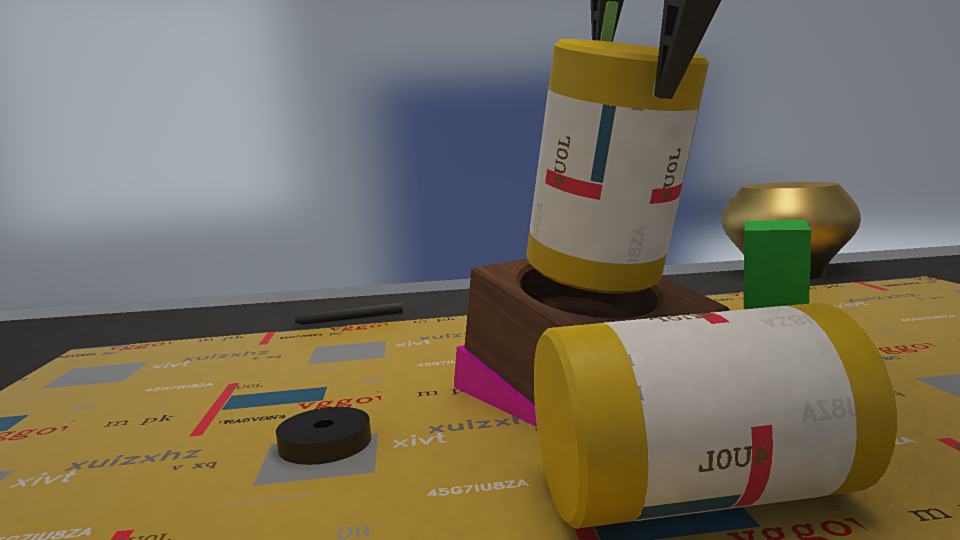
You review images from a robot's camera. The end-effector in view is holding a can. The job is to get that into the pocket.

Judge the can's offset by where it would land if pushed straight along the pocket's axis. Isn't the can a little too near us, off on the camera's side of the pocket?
No
